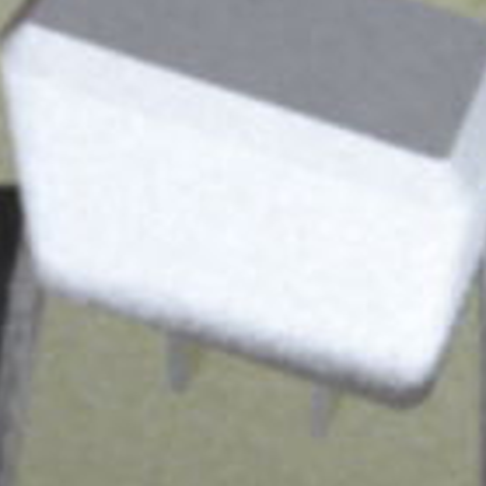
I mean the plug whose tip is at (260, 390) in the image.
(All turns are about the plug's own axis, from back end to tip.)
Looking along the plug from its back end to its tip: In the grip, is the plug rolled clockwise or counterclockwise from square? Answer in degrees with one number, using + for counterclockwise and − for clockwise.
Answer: -17
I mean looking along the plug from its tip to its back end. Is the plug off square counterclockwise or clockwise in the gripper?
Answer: counterclockwise
